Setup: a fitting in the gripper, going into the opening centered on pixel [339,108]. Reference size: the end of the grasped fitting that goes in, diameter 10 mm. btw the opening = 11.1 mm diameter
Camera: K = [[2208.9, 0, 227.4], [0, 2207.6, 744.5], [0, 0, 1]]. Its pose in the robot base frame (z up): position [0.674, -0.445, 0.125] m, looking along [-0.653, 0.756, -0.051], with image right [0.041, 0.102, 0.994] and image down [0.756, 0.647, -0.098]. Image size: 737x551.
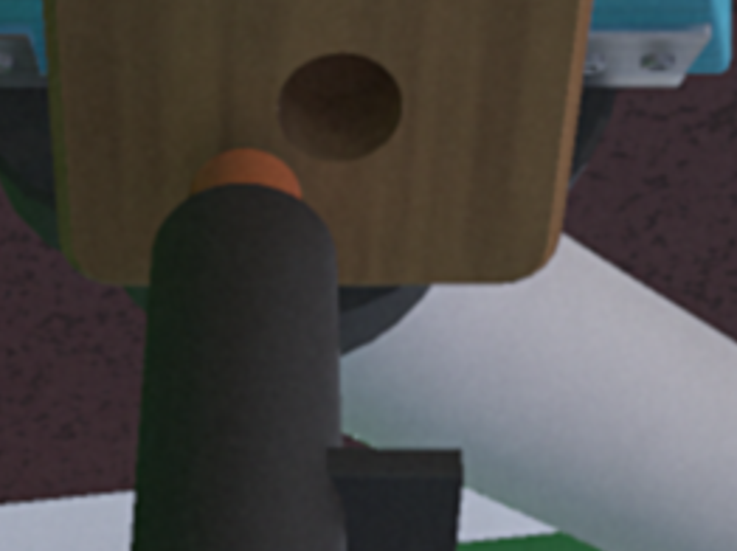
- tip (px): (244, 196)
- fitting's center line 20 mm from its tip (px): (242, 327)
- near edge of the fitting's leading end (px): (242, 149)
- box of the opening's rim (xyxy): [276, 53, 402, 161]
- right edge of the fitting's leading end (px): (297, 194)
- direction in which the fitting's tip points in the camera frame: [0.02, -0.72, 0.70]
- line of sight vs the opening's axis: 33 degrees
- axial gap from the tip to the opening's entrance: 2.5 mm
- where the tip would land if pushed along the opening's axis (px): (244, 179)
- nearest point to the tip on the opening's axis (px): (340, 125)

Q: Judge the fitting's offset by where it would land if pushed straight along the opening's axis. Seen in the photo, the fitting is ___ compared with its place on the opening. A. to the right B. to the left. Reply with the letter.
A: B

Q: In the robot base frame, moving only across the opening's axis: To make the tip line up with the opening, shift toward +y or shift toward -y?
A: -y

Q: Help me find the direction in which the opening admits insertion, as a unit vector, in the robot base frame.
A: [-1.00, 0.00, 0.04]

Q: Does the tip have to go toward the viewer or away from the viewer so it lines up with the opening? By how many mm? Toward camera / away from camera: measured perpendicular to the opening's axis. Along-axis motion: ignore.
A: 7.0 mm toward

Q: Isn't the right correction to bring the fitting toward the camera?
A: Yes

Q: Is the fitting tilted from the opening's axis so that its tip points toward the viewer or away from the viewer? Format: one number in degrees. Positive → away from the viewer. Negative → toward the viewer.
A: 4

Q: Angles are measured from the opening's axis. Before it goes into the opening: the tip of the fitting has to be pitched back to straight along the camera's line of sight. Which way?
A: Toward the lens

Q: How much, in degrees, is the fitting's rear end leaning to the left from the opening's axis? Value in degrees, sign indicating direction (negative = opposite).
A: 1

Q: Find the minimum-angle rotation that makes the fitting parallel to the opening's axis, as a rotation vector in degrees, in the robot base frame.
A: [0, 0, 4]
